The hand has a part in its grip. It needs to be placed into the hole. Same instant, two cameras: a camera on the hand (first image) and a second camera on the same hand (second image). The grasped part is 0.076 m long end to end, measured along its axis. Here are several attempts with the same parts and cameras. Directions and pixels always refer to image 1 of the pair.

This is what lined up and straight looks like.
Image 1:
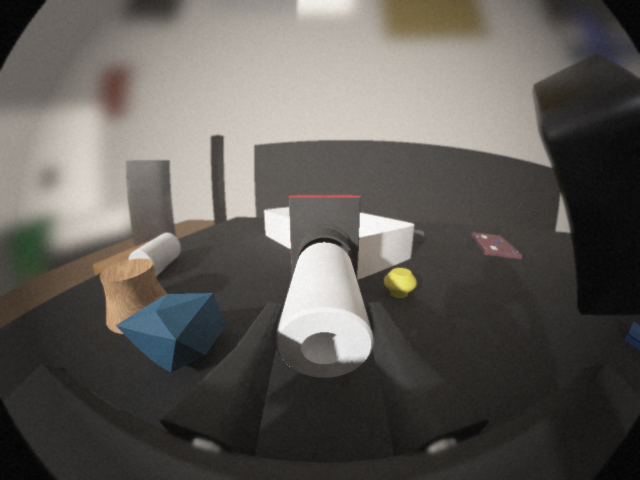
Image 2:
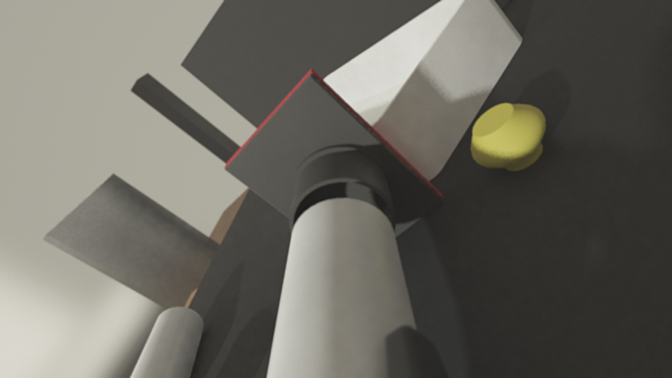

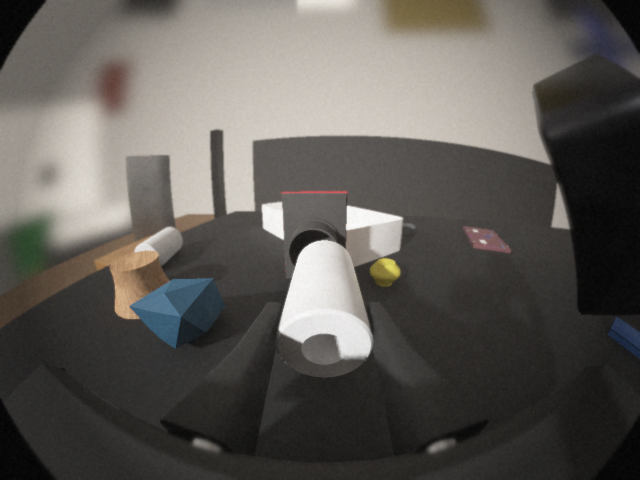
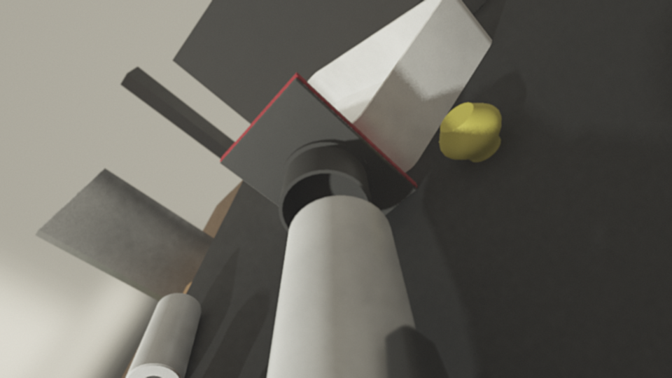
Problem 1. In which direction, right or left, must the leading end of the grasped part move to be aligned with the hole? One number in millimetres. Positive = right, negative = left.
-9

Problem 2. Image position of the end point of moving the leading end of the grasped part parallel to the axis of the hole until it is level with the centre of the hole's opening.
(324,251)

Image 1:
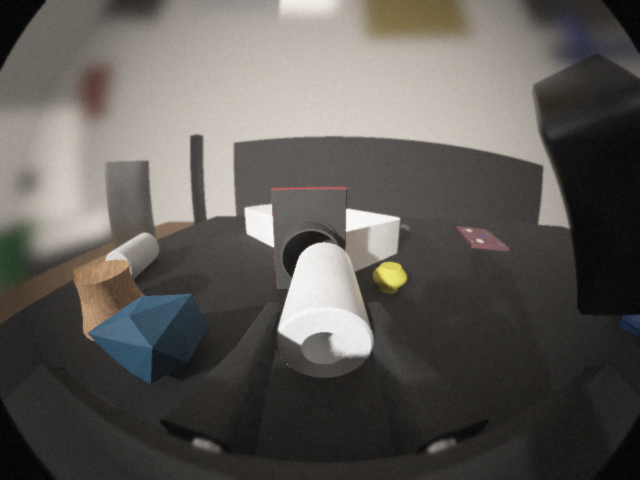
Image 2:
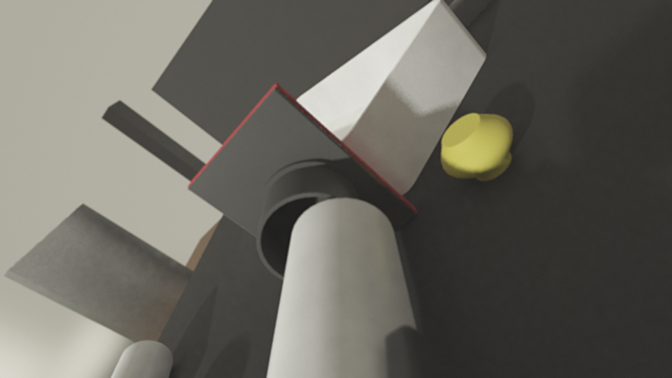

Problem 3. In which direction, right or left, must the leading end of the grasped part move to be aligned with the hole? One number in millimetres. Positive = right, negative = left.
-8

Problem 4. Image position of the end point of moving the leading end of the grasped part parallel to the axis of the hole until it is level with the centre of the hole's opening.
(324,267)

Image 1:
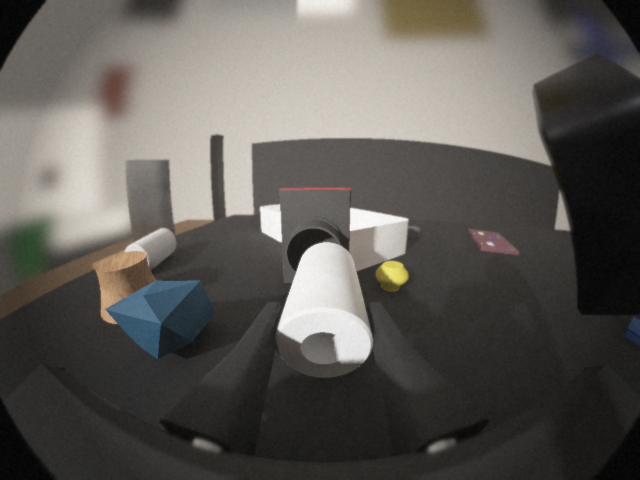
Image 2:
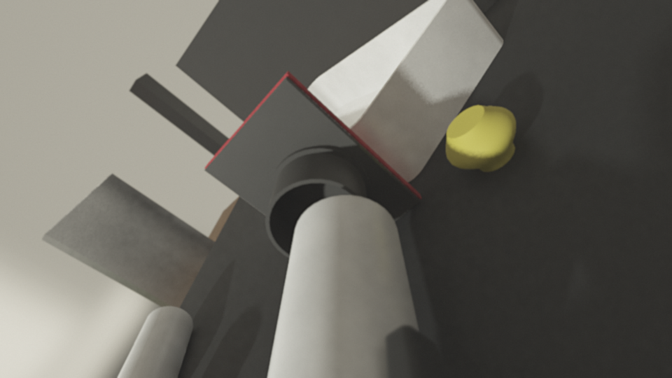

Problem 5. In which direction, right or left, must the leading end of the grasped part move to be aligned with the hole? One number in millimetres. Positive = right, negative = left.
-10

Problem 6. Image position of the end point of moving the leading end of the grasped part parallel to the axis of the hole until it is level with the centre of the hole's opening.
(326,262)

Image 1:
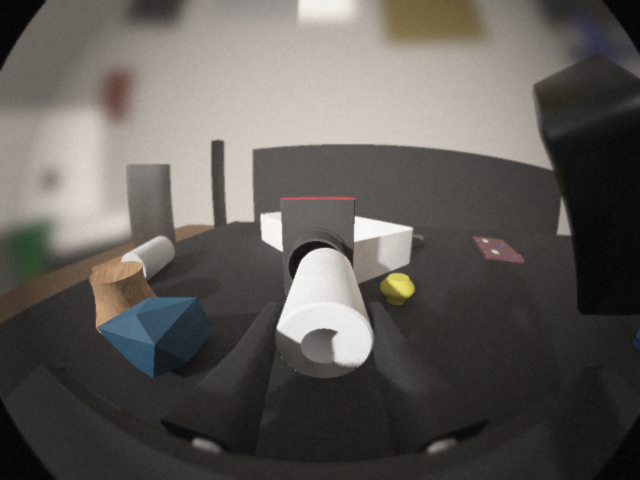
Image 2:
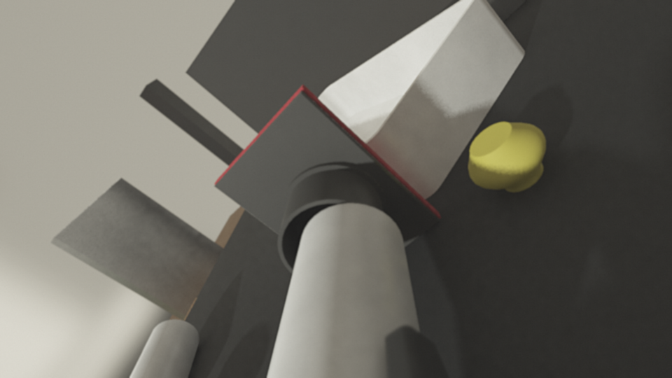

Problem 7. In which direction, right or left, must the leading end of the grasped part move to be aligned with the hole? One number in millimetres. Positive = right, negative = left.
-6

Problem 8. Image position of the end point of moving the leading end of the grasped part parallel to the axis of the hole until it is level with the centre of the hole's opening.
(325,273)

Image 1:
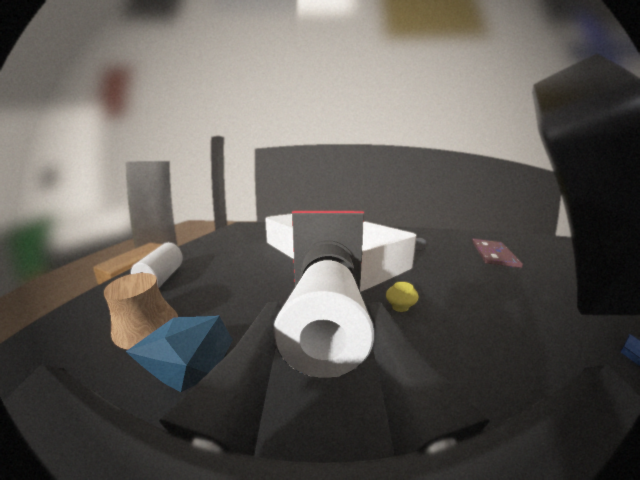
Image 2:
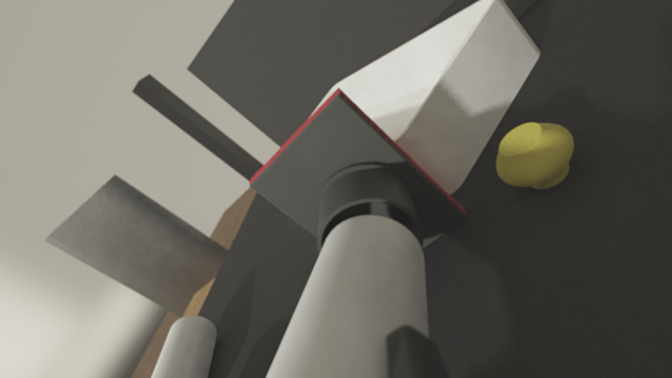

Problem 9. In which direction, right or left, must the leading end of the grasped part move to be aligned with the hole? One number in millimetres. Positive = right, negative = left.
0

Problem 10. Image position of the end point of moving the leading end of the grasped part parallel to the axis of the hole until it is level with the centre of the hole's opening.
(327,280)
